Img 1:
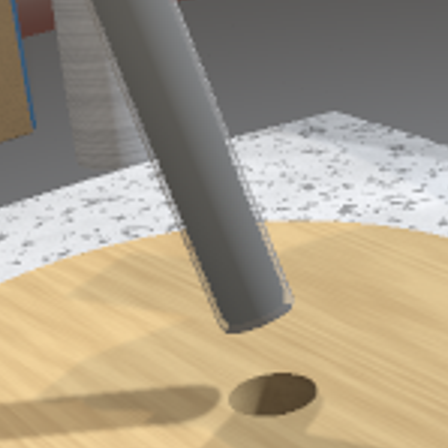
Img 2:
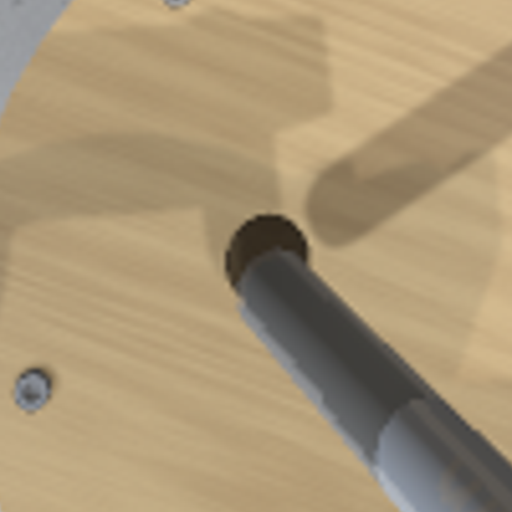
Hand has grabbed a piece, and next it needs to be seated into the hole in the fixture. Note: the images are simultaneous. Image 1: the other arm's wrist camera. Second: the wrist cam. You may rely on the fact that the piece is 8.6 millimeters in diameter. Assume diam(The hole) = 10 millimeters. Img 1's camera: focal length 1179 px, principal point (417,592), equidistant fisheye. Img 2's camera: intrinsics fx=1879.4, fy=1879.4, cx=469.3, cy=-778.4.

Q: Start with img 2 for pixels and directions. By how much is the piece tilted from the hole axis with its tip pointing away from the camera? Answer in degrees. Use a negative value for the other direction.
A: 3

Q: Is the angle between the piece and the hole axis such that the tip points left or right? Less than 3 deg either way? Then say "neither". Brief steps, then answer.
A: Tip at (271,289)
50 mm back along its center line: (421,451)
If it were straight, that would be at (245,477)
The difference has a component of 172.2 px right
At about 11.33 px/mm, that's 172.2 / 11.33 = 15.2 mm
Its tail end leans asin(15.2 / 50) = 18° that way, so its tip points left
Final answer: left

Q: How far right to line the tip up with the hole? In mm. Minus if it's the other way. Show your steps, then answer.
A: Tip at (271,289), hole at (267,260)
Gap along the axis ≈ 9.0 mm
Pushed straight in, it lands at (275,263)
Its miss has a component of 8.2 px right
Scale that way ≈ 8.49 px/mm
Offset = 8.2 / 8.49 = 1.0 mm
Final answer: -1.0

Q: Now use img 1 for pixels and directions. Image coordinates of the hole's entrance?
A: (272,394)

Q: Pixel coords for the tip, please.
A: (259,318)

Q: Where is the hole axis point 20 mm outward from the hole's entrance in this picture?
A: (252,226)

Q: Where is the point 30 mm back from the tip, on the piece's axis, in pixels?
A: (154,61)

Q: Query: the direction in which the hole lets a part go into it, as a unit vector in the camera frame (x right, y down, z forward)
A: [0.05, 0.78, 0.62]

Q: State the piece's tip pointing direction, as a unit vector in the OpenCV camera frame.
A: [0.32, 0.82, 0.48]

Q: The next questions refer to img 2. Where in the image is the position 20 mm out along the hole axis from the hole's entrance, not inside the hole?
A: (258,318)

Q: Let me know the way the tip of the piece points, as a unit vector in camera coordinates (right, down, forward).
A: [-0.36, 0.22, 0.90]

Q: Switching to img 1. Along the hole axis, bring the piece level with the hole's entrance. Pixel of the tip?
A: (268,391)

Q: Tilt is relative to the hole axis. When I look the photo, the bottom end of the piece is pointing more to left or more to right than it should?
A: right

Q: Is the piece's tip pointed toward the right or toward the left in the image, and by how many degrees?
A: Toward the right, 15°

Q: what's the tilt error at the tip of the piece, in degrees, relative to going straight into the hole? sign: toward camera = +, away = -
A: +11°

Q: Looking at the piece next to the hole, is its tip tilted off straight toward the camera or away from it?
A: Its tip is tilted off toward the camera.
